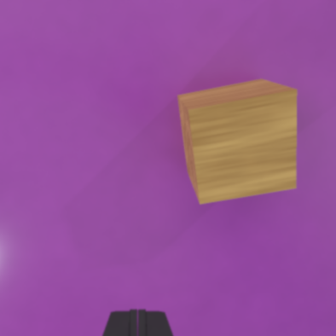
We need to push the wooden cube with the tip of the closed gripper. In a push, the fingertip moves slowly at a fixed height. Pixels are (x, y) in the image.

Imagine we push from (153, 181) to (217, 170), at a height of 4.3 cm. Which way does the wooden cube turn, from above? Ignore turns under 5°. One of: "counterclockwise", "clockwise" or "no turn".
counterclockwise

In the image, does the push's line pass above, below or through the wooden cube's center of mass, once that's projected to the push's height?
Below it

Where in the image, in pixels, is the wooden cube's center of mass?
(232, 138)

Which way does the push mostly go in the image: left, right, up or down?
right
